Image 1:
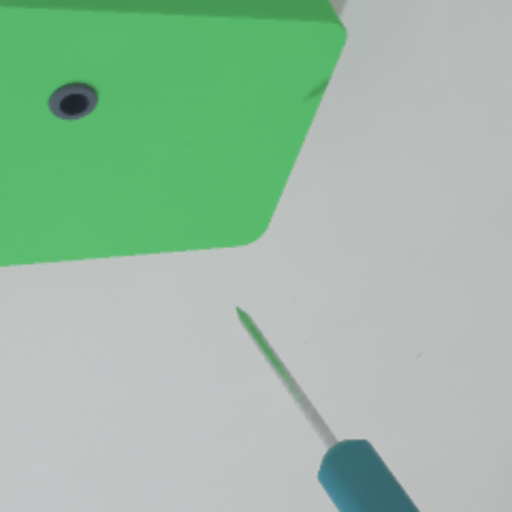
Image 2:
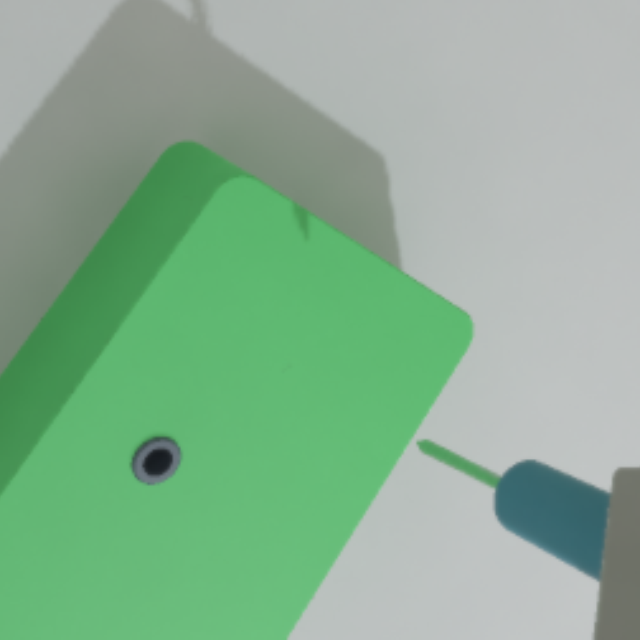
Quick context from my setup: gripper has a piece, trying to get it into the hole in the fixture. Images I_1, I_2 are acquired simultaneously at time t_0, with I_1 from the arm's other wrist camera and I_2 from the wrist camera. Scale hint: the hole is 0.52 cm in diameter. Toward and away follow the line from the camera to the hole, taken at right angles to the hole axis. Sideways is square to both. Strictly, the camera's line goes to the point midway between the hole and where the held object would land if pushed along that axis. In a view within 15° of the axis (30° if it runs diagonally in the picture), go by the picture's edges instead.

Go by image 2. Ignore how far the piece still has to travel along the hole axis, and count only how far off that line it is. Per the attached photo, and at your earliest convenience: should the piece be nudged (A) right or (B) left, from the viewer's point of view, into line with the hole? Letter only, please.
B
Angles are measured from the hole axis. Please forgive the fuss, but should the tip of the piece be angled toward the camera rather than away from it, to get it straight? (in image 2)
Yes
